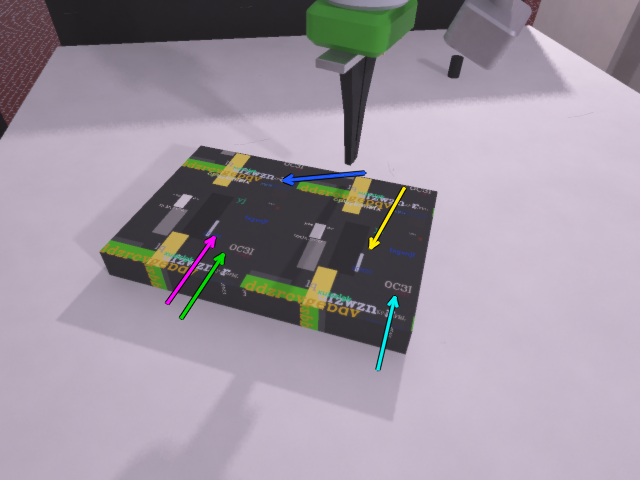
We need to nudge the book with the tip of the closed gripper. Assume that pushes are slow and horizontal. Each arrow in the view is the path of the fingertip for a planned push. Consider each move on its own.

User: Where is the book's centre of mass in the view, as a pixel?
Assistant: (284, 230)

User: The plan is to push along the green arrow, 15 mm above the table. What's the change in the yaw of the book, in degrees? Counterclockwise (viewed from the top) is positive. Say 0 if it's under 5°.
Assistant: -10

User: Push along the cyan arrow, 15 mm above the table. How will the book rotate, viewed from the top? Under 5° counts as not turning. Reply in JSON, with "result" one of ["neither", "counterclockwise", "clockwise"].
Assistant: {"result": "counterclockwise"}

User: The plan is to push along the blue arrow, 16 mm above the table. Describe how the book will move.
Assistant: It slides, and turns counterclockwise by about 10° (seen from above).
